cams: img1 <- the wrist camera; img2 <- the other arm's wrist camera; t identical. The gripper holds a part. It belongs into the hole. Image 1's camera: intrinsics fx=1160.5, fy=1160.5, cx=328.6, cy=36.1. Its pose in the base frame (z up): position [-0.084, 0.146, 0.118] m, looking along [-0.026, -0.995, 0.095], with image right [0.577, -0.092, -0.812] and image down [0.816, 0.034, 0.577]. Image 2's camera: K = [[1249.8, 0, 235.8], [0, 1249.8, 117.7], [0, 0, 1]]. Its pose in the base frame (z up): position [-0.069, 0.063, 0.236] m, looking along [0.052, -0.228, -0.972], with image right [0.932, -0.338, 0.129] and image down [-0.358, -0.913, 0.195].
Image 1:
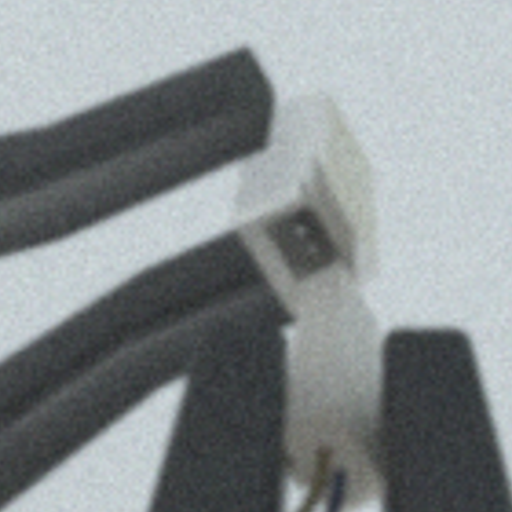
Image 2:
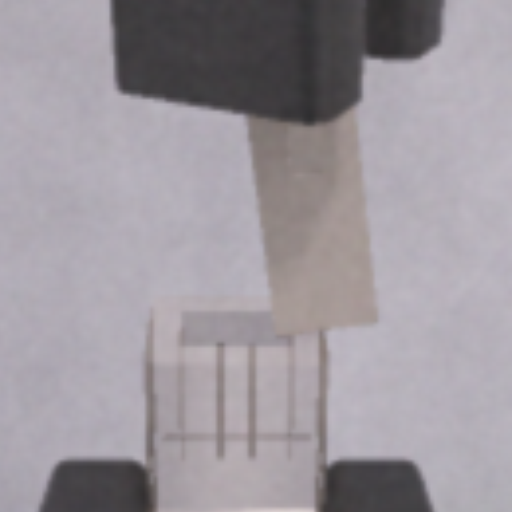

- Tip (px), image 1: (338, 300)
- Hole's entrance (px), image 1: (306, 247)
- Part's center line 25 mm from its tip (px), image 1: (334, 433)
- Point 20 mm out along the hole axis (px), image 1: (299, 368)
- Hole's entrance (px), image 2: (236, 328)
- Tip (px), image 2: (324, 318)
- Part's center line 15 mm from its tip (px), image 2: (302, 137)
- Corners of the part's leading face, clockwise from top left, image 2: (271, 311), (370, 298), (379, 325), (275, 338)
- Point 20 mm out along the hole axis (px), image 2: (236, 85)
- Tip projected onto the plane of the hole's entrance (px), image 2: (323, 326)
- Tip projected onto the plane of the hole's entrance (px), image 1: (339, 296)
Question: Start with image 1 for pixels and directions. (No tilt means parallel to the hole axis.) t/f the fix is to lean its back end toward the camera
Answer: false
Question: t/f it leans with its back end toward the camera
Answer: true
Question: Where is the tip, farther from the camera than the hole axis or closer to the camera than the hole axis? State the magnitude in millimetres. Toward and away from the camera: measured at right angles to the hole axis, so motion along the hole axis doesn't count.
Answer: Farther, 5.9 mm
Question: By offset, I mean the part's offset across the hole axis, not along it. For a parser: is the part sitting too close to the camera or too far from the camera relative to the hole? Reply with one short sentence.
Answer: It is too far from the camera.
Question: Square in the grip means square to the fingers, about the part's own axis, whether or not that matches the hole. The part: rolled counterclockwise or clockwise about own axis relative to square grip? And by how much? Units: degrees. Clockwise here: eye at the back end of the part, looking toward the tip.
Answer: Counterclockwise, 30°
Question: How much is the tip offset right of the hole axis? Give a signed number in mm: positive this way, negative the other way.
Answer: 3.6
